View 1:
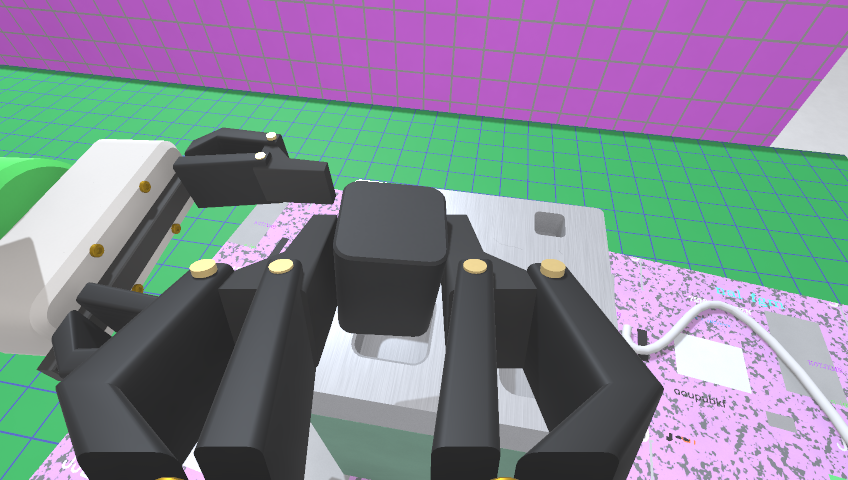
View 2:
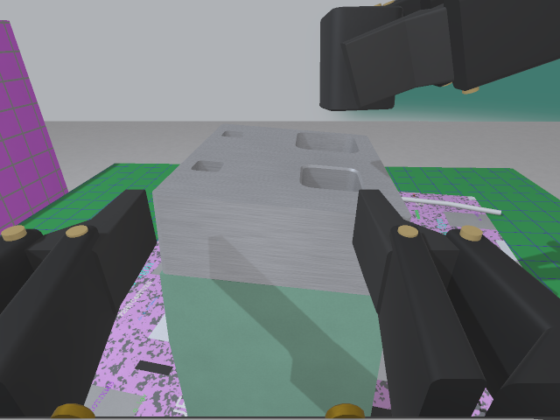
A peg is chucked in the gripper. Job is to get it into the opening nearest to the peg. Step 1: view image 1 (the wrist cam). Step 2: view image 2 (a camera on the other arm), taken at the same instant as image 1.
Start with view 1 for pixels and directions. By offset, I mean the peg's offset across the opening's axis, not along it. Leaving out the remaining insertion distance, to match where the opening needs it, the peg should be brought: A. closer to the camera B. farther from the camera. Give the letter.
B

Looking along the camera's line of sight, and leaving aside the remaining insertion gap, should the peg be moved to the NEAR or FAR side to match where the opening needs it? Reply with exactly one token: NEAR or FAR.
FAR

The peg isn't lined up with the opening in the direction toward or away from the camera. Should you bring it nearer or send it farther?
Farther

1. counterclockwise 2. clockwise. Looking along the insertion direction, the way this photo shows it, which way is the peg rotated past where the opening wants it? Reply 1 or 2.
1

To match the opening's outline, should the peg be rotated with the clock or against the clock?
with

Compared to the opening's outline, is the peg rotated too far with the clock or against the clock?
against

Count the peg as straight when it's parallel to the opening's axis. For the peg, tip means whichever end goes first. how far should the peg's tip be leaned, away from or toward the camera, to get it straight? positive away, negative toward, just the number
+3°

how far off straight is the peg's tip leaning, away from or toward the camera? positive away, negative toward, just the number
-3°

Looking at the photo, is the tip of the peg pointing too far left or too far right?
It's pointing too far left.

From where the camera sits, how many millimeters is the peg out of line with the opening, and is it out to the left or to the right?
2 mm, to the left

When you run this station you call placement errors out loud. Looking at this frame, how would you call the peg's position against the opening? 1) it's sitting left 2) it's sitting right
1
